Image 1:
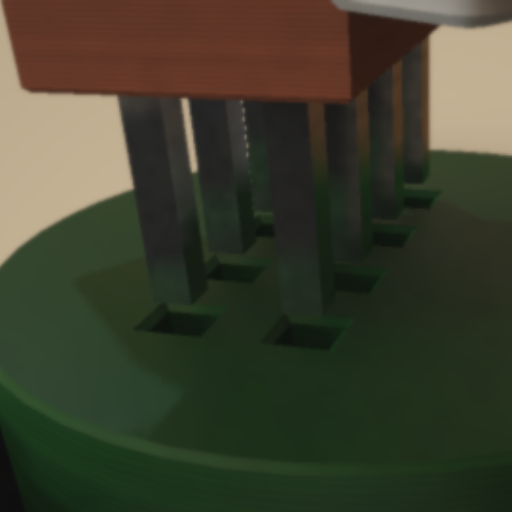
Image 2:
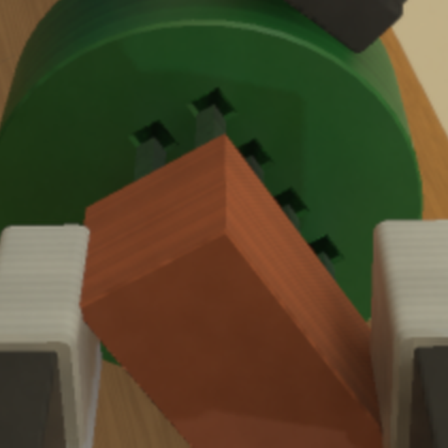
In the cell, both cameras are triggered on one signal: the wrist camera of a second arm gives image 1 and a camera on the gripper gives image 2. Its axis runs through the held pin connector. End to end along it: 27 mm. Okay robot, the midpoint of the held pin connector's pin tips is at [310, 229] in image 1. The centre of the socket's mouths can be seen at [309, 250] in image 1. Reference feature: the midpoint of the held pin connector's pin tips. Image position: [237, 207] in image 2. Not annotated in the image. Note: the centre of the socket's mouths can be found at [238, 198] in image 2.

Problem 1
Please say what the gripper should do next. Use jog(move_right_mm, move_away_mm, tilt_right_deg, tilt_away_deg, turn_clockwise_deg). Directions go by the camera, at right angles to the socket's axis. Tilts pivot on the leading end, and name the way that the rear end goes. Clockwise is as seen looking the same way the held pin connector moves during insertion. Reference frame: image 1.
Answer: jog(-0.2, 0.1, 0, 0, 0)
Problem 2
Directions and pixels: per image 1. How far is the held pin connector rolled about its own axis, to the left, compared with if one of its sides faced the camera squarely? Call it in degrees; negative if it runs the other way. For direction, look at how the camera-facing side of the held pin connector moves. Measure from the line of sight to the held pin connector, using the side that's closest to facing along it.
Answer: 20
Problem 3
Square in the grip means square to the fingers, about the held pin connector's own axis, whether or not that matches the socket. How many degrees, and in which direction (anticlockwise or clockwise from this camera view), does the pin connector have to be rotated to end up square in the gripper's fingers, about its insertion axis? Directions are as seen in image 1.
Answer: 31°, clockwise
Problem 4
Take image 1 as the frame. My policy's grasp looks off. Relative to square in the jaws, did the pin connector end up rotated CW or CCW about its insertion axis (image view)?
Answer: CCW
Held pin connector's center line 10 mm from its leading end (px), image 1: [299, 70]
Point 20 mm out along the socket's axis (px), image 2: [242, 321]
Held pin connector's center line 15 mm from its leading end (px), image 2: [240, 297]
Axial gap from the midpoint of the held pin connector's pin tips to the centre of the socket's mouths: 1.5 mm
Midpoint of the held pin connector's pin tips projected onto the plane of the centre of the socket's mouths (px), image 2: [237, 199]
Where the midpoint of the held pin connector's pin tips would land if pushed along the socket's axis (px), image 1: [312, 250]
